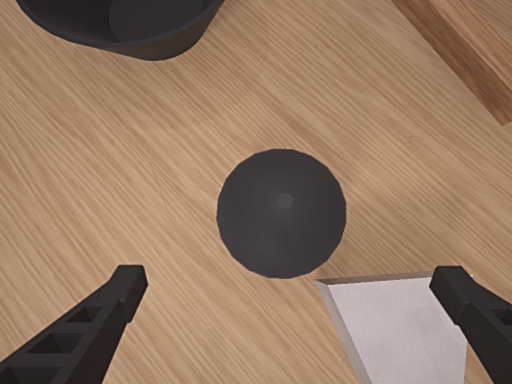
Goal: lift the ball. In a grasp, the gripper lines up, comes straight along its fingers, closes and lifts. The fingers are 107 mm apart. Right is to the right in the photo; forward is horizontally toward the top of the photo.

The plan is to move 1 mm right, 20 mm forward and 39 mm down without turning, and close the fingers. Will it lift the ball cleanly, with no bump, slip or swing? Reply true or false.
true
